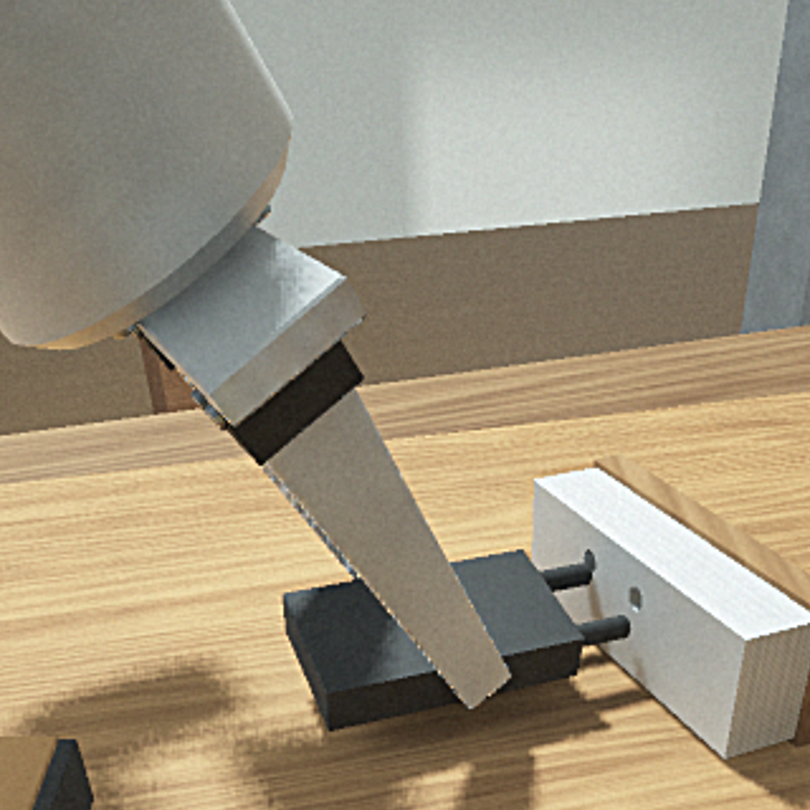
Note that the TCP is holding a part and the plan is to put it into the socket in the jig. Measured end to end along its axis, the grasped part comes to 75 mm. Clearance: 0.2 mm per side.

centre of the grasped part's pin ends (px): (606,599)
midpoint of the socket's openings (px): (611,579)
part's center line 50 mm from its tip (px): (411,639)
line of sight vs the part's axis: 64°
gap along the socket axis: 1 mm
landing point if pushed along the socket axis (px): (609,598)
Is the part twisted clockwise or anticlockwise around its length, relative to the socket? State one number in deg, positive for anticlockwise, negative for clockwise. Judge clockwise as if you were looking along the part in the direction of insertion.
-11
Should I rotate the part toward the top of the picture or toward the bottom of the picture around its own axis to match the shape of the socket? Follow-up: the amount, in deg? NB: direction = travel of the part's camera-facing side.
up, 11°
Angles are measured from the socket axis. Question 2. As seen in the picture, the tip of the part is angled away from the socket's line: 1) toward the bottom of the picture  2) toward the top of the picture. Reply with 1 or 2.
1
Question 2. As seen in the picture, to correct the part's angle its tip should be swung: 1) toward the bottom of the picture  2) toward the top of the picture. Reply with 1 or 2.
2
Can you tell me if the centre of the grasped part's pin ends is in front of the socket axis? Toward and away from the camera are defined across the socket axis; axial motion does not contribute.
no
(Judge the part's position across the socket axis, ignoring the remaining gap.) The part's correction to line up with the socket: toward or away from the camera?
Toward
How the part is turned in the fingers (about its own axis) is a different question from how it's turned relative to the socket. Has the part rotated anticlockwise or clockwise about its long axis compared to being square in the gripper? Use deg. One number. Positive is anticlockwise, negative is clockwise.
-11
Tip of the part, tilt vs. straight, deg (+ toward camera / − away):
3°
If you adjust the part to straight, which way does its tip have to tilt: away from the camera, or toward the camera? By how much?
Away from the camera, 3 degrees
